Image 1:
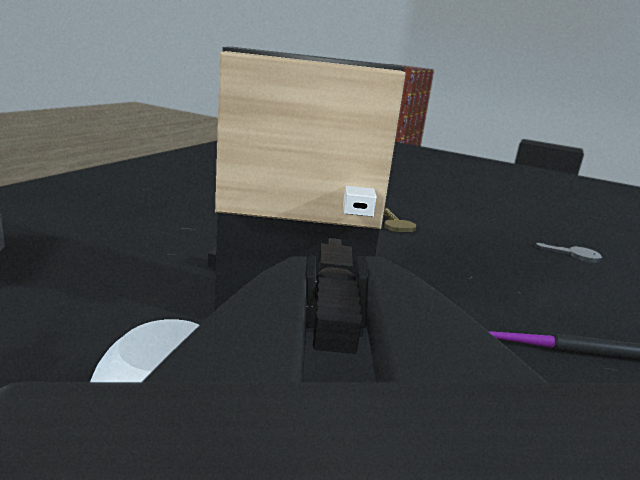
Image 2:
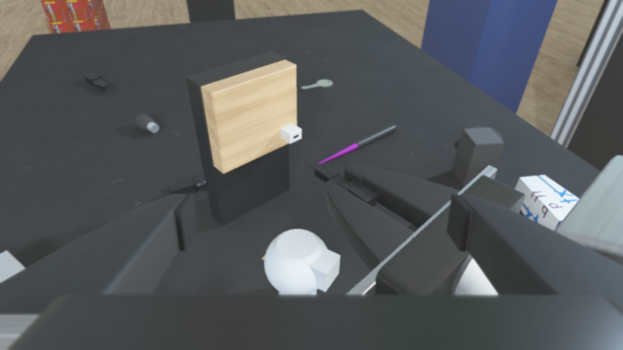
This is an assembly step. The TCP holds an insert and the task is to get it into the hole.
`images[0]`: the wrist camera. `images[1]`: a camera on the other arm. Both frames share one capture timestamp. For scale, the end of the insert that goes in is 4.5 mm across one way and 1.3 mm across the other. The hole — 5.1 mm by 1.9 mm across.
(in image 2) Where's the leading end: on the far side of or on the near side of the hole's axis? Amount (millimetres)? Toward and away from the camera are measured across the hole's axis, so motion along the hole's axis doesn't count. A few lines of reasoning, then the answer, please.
Image 2: leading end at [308, 161], hole at [296, 136]
Image 1: leading end at [334, 240], hole at [360, 205]
Let g be the gap along the axis, d the offset away from image 2's camera, and s the offset downward in image 2
s ≈ 10.5 mm
In image 2 it looks 16.6 mm out along the axis: 0.76 g + 0.65 d - 0.01 s = 16.6
In image 1 it looks 9.5 mm out along the axis: 0.32 g + 0.86 d + 0.41 s = 9.5
Solving: g = 24.7 mm, d = -3.1 mm
Answer: 3.1 mm to the near side
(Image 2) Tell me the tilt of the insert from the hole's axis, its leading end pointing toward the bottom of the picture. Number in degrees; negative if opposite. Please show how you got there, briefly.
Leading end at [308, 161]
50 mm back along its center line: [361, 196]
If it were straight, that would be at [362, 196]
The difference has a component of 0.6 px toward the bottom of the picture
At about 1.59 px/mm, that's 0.6 / 1.59 = 0.4 mm
Its back end leans asin(0.4 / 50) = 0° that way
Answer: 0
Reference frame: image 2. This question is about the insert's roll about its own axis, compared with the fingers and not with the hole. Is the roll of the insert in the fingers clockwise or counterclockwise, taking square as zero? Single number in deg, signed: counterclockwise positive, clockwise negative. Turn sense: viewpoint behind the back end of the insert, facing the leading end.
-6
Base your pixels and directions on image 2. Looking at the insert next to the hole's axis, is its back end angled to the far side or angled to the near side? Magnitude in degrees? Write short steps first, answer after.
Leading end at [308, 161]
50 mm back along its center line: [361, 196]
If it were straight, that would be at [362, 196]
The difference has a component of 0.3 px to the near side
At about 0.75 px/mm, that's 0.3 / 0.75 = 0.4 mm
Its back end leans asin(0.4 / 50) = 0° that way
Answer: 0 degrees
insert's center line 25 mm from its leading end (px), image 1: [335, 272]
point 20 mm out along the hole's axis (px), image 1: [364, 223]
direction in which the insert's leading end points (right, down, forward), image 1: [0.01, -0.36, 0.93]
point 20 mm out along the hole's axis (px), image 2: [314, 147]
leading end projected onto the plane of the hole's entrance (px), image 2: [286, 147]
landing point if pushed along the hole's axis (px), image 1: [333, 216]
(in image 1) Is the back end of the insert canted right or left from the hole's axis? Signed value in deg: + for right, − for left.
-1
